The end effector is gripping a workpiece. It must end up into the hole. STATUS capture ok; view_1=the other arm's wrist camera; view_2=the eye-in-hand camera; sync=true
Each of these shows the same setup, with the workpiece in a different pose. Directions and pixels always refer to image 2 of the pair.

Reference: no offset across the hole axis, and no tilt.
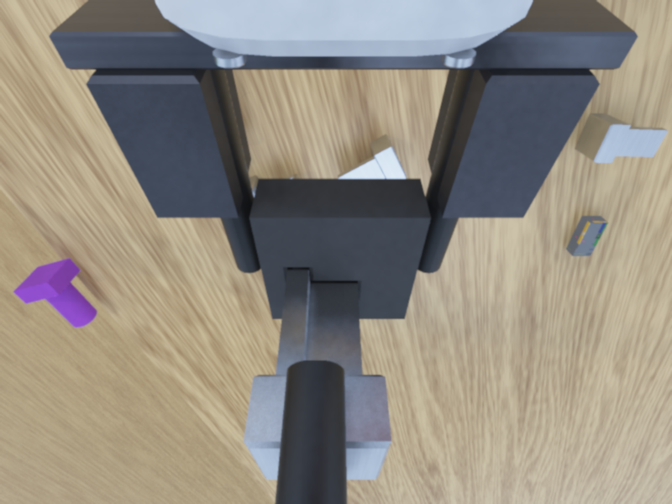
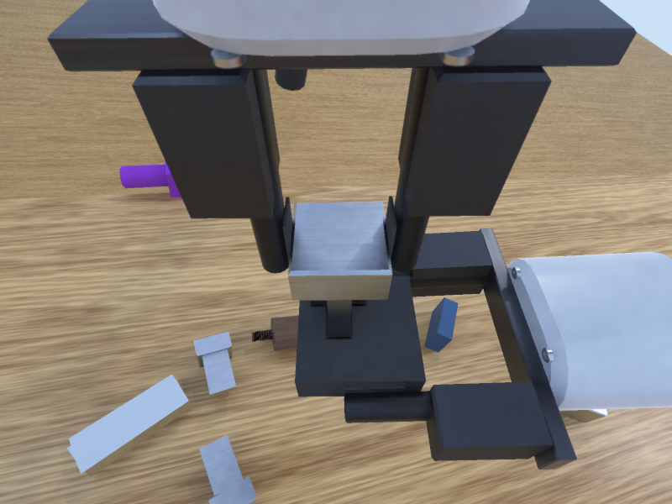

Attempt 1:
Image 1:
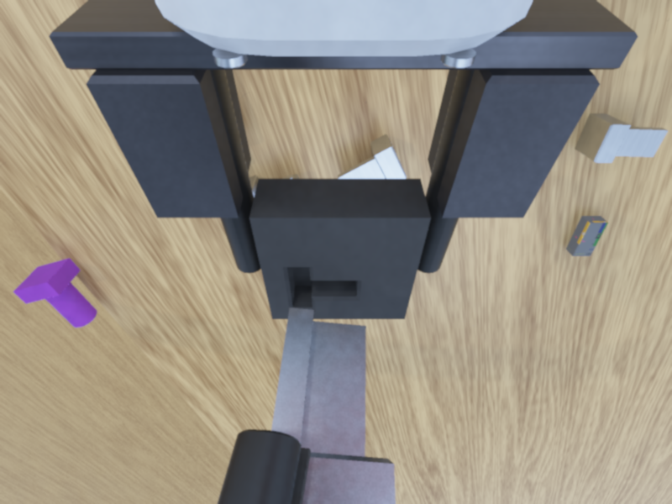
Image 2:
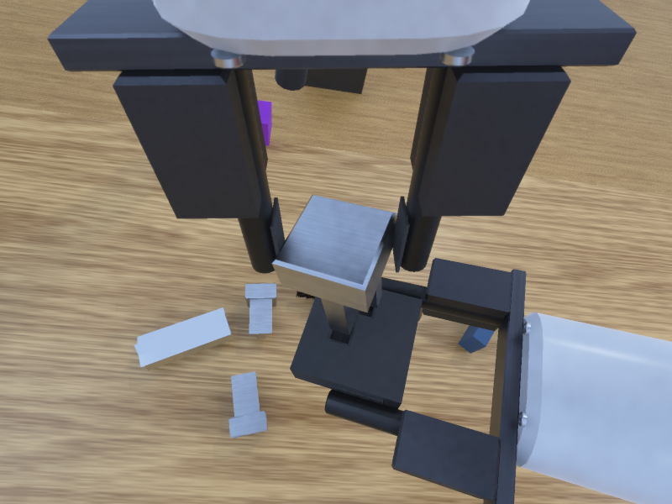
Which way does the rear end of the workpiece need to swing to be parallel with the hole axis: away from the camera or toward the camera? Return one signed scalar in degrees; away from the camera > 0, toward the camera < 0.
-5
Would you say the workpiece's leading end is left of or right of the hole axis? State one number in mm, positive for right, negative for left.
+2

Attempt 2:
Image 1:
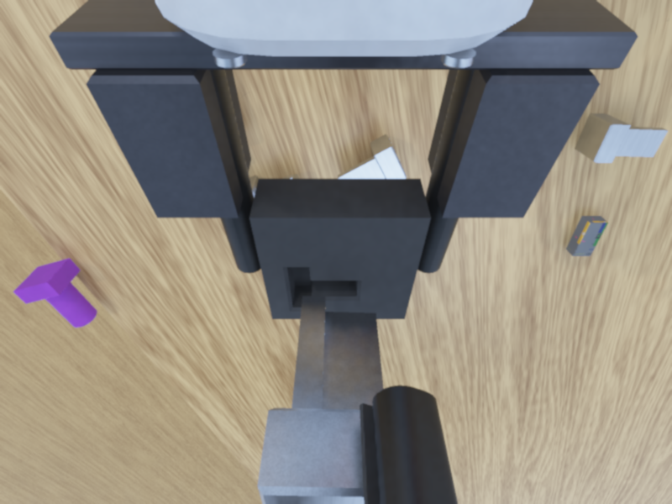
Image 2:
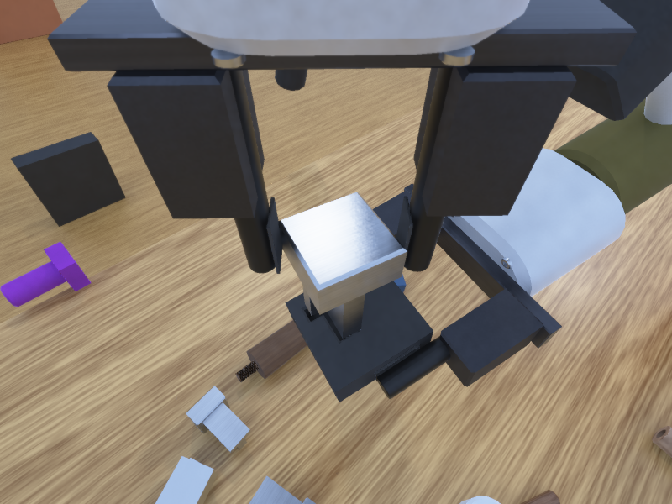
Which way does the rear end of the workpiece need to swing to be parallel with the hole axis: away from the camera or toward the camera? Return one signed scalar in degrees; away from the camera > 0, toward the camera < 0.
-3
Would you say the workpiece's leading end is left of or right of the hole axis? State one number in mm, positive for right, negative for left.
+2

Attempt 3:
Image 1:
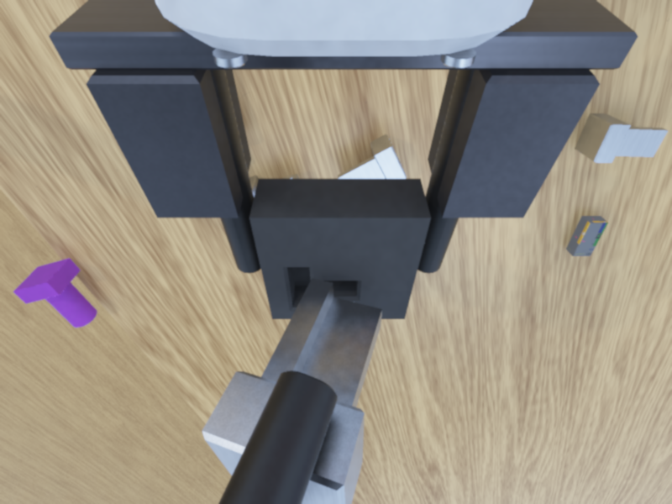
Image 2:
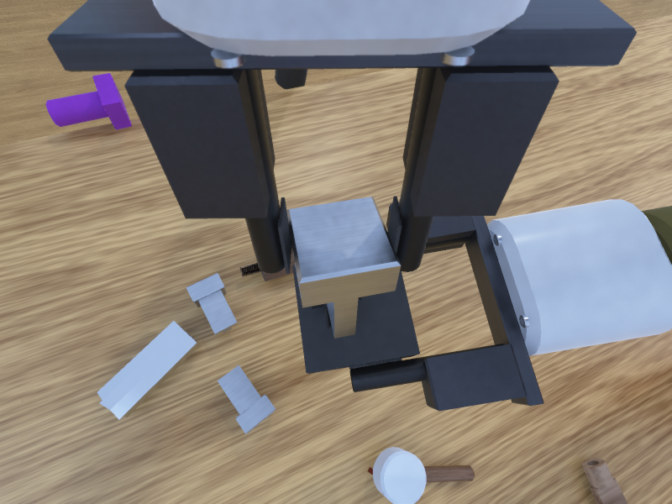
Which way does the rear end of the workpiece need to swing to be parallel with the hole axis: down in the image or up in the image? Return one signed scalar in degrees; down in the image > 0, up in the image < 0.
+19
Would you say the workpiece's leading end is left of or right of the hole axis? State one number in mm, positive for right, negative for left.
+2
